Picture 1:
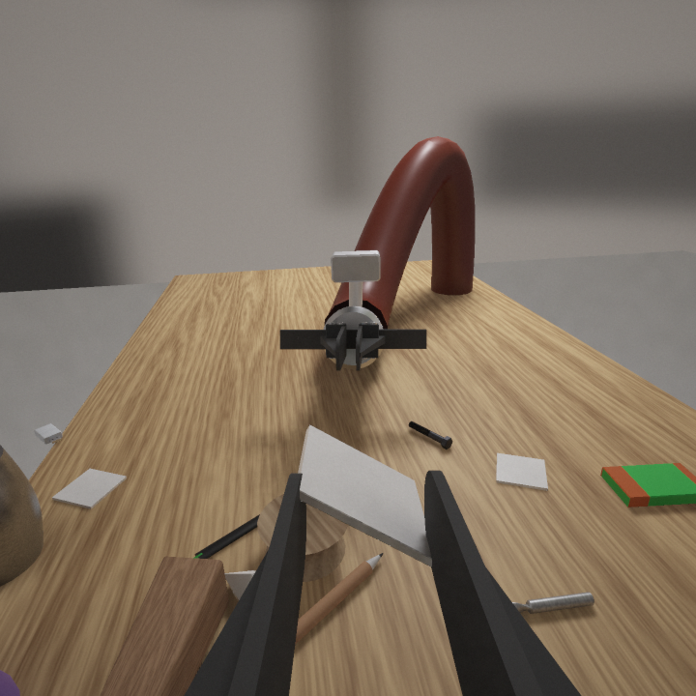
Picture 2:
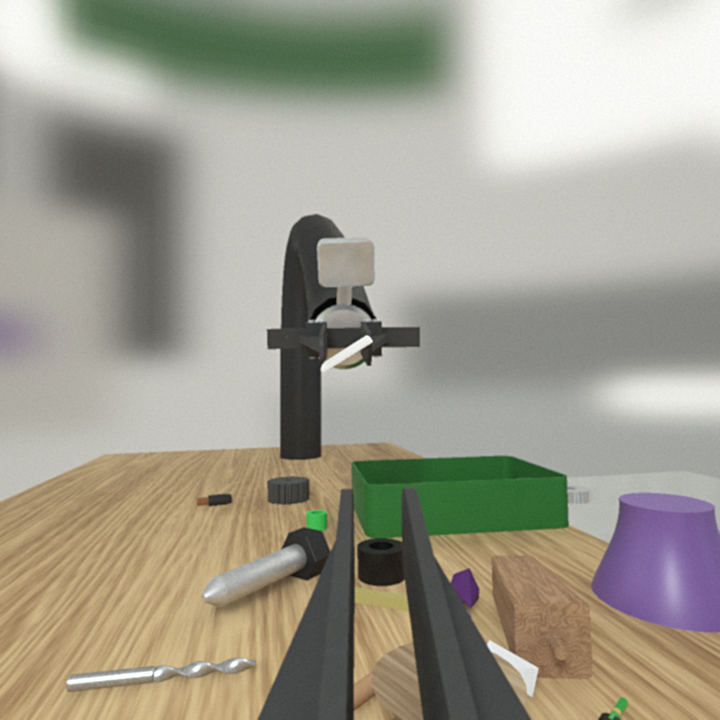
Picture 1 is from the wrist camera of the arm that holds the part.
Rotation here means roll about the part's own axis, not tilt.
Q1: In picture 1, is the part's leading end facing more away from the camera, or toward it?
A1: Away

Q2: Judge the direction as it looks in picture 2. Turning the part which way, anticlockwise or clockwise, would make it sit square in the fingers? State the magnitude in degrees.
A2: Clockwise, 31°
